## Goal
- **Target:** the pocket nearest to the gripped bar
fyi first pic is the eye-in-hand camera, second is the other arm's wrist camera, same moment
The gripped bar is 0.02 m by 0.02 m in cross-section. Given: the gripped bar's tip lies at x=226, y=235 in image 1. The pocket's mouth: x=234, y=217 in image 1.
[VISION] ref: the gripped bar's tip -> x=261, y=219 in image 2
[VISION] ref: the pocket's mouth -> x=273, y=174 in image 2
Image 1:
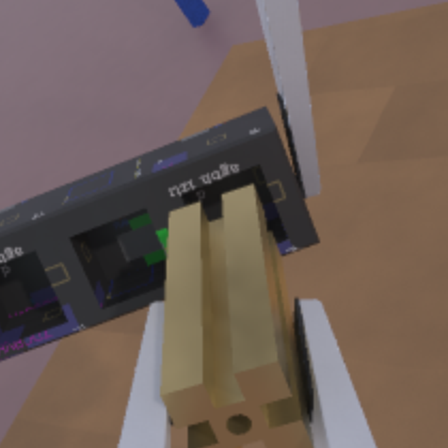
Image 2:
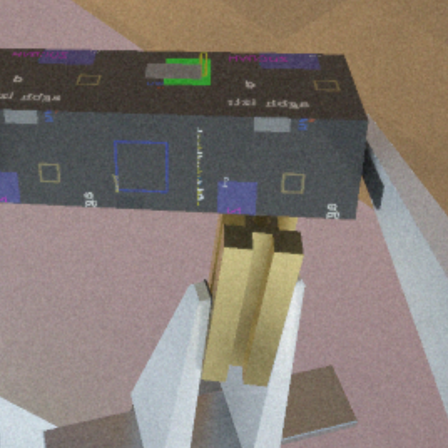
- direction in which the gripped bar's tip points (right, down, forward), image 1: [0.02, -0.44, 0.90]
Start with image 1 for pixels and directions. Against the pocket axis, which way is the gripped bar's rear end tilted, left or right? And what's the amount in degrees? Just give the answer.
left, 2°
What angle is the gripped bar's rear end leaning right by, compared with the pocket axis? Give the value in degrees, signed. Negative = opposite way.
-2
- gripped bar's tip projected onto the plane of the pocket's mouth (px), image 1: x=223, y=217
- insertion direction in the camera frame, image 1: [0.01, -0.26, 0.97]
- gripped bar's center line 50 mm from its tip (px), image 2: x=238, y=327
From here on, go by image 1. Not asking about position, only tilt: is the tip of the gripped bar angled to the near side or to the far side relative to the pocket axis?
near side
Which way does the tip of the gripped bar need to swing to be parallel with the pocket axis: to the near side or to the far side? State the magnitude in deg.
far side, 11°
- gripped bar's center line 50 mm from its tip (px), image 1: x=235, y=370
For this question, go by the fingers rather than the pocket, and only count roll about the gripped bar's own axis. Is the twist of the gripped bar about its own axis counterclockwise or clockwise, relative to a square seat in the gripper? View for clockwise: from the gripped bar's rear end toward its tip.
counterclockwise
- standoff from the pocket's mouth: 14.1 mm
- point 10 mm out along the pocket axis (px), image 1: x=237, y=229
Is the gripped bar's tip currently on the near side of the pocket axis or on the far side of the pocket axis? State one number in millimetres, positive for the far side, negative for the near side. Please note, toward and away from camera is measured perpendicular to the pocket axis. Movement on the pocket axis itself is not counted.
-0.5
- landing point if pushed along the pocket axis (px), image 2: x=263, y=176
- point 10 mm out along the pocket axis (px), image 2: x=271, y=205
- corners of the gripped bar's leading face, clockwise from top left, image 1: x=169, y=212, x=253, y=184, x=281, y=257, x=200, y=283
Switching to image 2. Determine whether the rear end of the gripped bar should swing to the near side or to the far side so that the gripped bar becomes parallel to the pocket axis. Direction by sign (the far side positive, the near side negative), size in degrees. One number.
-10
